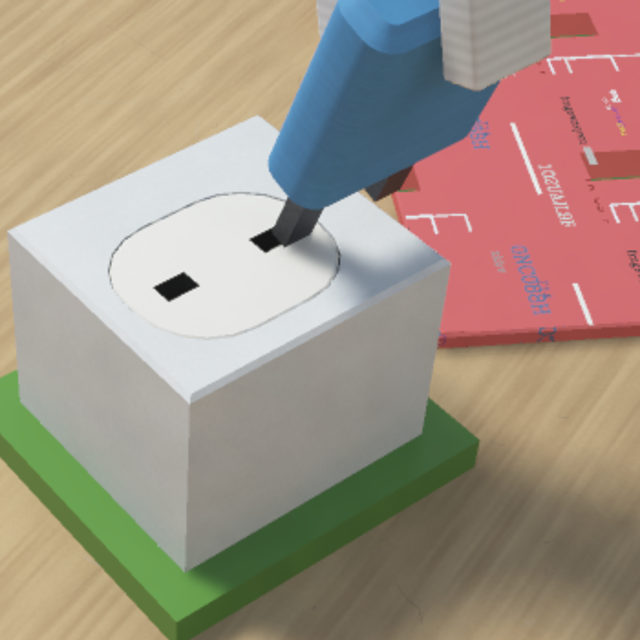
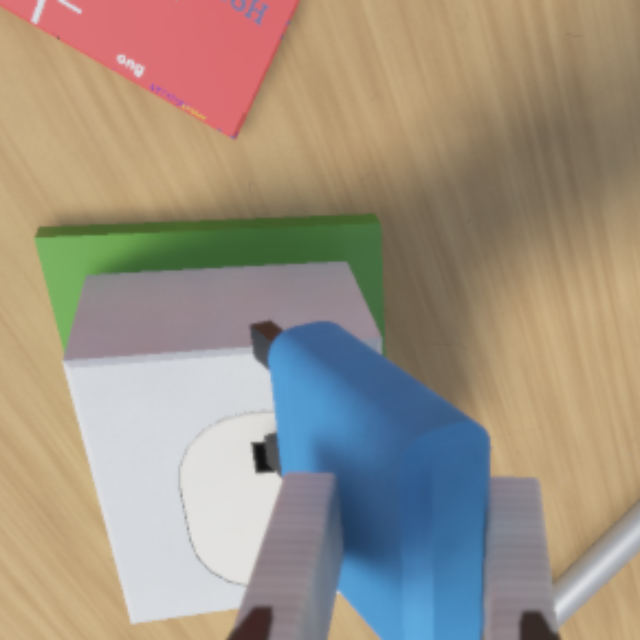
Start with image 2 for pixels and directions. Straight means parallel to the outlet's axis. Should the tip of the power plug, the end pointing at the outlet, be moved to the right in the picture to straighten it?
Yes
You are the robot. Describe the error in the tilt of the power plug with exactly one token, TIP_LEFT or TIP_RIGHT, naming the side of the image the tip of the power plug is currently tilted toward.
TIP_LEFT
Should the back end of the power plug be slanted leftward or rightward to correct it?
It should be slanted leftward.
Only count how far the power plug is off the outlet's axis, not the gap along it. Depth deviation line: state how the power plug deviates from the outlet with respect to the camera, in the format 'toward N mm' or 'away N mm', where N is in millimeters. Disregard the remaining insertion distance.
toward 24.7 mm
